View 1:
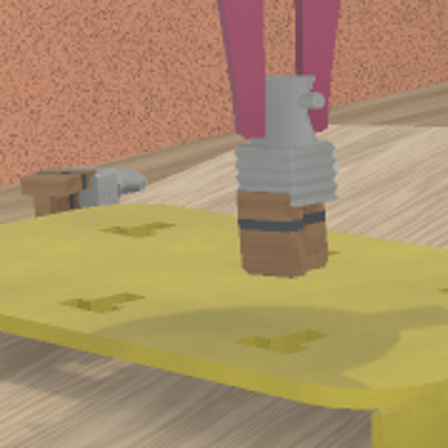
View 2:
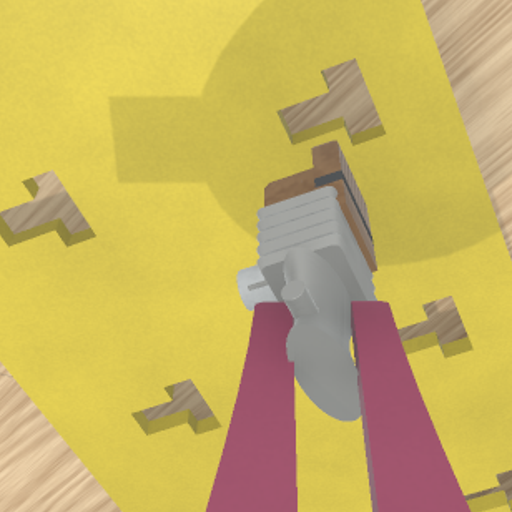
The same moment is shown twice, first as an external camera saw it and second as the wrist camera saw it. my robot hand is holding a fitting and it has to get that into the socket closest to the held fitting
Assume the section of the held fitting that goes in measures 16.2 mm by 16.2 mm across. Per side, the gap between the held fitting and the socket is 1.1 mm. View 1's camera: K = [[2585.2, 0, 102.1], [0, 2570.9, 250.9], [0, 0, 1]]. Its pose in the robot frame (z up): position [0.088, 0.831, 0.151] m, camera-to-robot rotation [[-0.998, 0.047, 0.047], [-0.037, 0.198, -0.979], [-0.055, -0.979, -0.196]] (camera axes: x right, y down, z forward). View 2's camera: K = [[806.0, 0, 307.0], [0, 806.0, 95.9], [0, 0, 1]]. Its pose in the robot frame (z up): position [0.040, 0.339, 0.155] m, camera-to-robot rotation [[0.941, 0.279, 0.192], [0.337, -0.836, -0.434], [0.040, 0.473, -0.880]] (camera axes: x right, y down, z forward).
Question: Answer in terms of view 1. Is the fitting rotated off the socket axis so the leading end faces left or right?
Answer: Right
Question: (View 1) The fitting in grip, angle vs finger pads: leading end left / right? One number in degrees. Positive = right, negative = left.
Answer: 1
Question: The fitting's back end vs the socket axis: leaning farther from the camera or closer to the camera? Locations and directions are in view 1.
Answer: Farther
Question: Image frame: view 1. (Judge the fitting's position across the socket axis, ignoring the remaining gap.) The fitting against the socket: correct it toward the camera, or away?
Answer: toward the camera
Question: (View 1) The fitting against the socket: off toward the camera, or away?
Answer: away
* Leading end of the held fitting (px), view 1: [293, 271]
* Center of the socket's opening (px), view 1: [290, 340]
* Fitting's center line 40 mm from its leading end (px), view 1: [280, 95]
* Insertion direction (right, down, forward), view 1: [0.06, 0.98, 0.20]
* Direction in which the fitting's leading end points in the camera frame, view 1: [0.08, 0.99, 0.14]
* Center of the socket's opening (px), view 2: [327, 113]
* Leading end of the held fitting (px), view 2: [310, 181]
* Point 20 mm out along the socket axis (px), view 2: [334, 168]
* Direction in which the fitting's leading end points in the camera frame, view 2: [-0.05, -0.53, 0.85]
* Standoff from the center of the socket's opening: 14.1 mm
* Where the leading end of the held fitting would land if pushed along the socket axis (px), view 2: [307, 142]
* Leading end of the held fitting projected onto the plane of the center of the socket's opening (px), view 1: [295, 332]
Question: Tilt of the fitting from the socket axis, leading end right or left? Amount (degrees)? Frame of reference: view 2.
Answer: 0°
